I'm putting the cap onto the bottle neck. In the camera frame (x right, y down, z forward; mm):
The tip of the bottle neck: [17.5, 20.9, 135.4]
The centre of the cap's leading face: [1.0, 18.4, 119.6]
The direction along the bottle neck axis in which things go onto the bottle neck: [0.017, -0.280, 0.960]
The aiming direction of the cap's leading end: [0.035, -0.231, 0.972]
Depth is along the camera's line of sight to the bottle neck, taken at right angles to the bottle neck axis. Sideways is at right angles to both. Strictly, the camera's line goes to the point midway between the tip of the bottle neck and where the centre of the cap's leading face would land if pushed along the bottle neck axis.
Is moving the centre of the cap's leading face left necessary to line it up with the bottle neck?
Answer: No
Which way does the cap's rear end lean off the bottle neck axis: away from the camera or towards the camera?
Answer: Towards
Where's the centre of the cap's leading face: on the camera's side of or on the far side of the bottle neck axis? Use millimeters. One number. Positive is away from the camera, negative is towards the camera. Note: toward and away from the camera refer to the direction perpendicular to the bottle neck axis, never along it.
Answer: -9
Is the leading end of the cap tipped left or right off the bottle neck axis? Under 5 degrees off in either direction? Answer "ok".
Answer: ok
